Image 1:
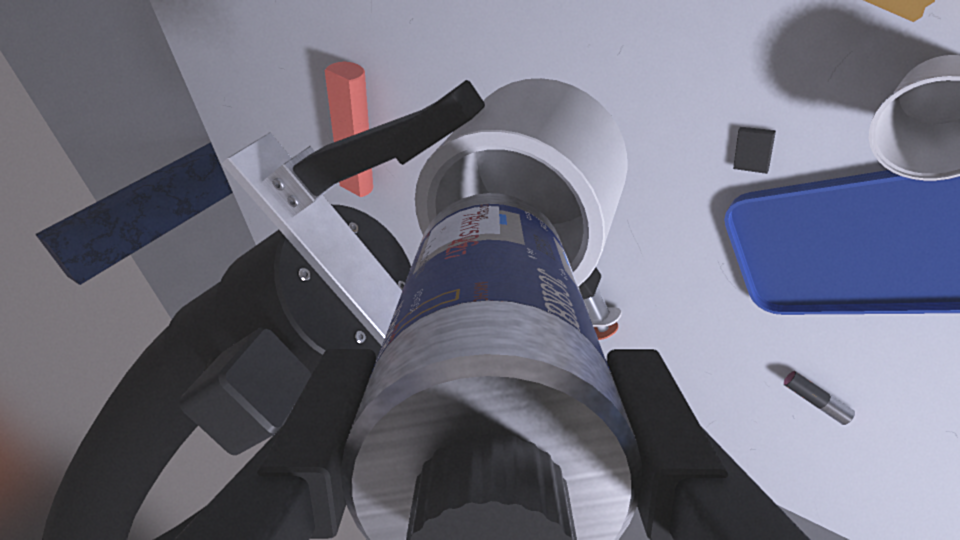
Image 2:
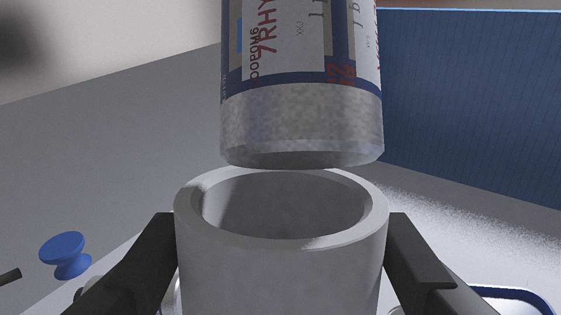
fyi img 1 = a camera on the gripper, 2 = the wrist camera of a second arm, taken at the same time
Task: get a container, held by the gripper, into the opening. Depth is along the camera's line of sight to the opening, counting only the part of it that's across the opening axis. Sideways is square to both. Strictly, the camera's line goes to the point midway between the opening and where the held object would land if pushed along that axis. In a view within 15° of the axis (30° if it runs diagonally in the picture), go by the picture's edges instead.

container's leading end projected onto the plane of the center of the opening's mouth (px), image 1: (501, 242)
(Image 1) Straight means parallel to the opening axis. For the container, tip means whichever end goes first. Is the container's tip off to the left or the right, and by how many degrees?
The left, 9.9°
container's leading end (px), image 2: (301, 162)
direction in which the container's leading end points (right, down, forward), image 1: [0.02, -0.36, 0.93]
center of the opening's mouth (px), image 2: (281, 192)
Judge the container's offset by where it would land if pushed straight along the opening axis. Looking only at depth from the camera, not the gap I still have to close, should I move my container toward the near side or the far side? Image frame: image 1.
Toward the near side.
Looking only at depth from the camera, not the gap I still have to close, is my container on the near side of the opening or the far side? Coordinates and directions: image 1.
It's on the far side.
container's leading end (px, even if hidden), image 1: (490, 262)
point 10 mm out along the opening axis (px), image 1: (493, 242)
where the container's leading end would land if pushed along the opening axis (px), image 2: (299, 199)
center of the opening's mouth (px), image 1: (504, 224)
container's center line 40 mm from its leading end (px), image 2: (297, 22)
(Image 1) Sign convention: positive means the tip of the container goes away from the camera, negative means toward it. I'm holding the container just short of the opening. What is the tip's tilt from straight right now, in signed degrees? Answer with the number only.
23.5
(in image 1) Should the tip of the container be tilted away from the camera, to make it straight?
No
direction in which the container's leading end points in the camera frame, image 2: [0.01, 0.99, -0.14]
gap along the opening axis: 10.6 mm
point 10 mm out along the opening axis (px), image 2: (282, 159)
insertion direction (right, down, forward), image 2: [-0.02, 0.96, 0.29]
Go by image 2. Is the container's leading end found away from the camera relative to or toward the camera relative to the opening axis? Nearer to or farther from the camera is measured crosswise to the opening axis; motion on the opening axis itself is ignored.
toward
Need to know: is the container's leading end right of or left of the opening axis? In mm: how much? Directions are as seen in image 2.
right, 5.1 mm
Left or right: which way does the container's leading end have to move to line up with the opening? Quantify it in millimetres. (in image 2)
left, 5.1 mm
